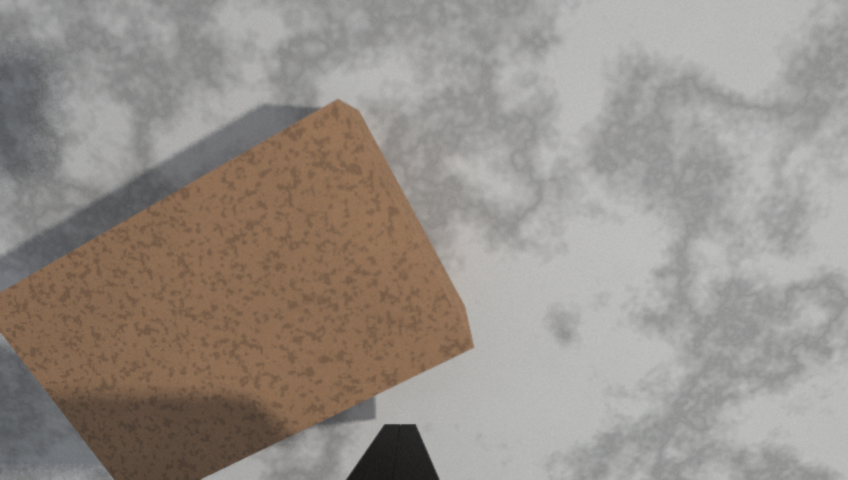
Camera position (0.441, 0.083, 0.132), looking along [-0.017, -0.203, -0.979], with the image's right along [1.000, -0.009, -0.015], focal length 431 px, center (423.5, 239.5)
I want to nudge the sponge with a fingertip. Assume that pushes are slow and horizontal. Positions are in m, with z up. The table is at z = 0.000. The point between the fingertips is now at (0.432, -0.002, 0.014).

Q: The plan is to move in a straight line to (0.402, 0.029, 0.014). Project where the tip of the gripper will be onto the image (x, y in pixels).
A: (297, 341)

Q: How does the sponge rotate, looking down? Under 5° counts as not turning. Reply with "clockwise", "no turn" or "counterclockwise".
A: no turn
